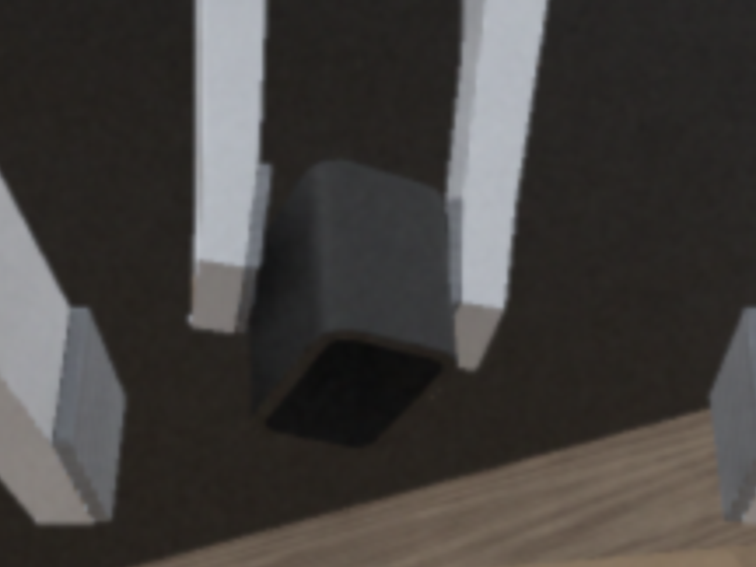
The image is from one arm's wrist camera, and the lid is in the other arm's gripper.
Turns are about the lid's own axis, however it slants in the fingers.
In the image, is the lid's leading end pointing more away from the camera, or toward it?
Toward

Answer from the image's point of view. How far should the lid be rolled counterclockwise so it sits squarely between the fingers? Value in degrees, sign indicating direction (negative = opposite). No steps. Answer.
+16
